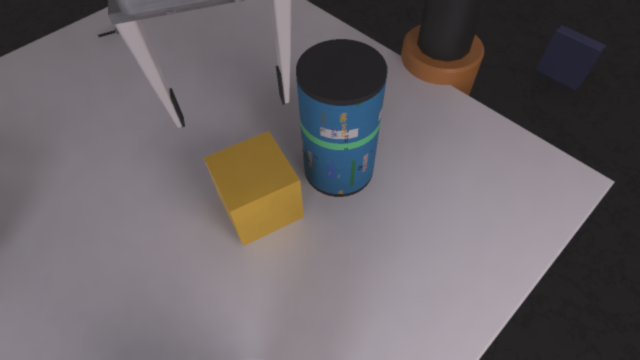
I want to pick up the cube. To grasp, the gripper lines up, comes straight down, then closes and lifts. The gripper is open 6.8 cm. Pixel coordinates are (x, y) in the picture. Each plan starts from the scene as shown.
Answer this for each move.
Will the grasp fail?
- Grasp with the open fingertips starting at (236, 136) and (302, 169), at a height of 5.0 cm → Yes.
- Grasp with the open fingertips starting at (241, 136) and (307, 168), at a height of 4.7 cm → Yes.
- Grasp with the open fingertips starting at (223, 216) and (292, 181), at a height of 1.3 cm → No.
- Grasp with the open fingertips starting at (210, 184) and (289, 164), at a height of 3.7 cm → No.
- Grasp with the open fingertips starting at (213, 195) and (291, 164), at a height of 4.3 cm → No.
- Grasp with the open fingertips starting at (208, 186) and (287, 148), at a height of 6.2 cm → Yes.
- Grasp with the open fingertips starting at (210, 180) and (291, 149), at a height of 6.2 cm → Yes.
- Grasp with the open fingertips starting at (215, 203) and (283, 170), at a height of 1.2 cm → No.
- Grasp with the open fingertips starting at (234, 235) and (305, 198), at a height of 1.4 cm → No.
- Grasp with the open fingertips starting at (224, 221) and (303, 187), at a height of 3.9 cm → No.
